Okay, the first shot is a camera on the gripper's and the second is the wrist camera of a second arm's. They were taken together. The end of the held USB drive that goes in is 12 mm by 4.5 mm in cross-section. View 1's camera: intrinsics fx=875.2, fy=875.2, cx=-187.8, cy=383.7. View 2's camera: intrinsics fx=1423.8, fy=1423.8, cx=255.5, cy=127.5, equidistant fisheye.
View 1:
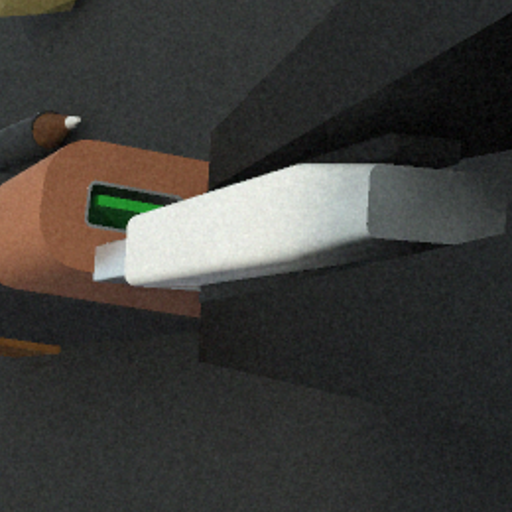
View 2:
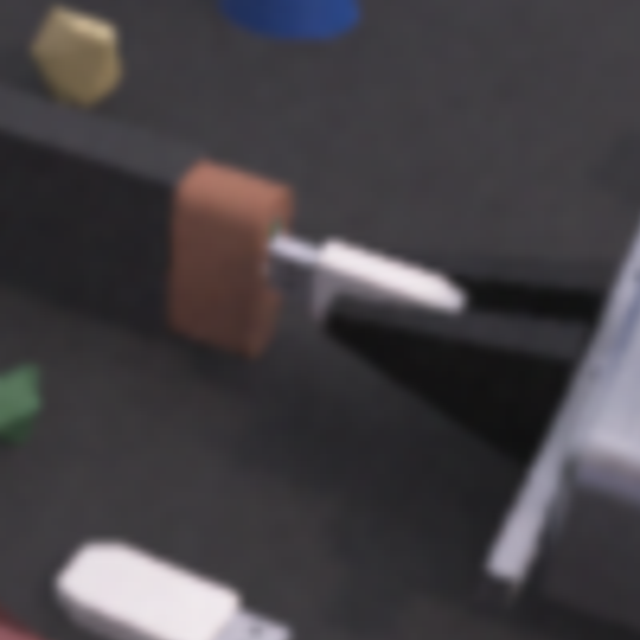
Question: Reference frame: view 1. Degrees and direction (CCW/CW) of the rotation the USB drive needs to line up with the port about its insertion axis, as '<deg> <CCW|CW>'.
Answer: 5 CW

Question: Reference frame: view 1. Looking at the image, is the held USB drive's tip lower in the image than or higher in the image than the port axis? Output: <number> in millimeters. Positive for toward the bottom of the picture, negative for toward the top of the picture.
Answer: 7

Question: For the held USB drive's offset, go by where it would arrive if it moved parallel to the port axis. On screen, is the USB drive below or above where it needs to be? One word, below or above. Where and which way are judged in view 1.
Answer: below

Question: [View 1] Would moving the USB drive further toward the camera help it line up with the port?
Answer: No

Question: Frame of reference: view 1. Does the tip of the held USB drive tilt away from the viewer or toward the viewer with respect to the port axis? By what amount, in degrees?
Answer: away, 1°

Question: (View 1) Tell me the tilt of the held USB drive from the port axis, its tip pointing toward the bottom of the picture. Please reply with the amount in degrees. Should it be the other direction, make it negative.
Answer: -1

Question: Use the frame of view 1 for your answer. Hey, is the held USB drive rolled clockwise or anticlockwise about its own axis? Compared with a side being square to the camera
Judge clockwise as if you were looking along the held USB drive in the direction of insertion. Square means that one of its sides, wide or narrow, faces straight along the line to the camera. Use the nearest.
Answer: clockwise
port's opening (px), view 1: (134, 211)
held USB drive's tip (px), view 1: (137, 267)
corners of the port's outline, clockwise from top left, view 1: (91, 183), (181, 199), (176, 239), (86, 223)
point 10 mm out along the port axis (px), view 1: (178, 194)
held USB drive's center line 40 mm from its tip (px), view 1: (395, 215)
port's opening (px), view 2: (274, 243)
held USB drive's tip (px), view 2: (271, 263)
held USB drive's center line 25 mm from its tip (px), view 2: (374, 298)
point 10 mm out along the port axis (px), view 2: (314, 256)
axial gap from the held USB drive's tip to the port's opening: 3 mm
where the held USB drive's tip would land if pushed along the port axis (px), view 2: (260, 259)
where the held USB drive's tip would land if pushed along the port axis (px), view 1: (125, 270)
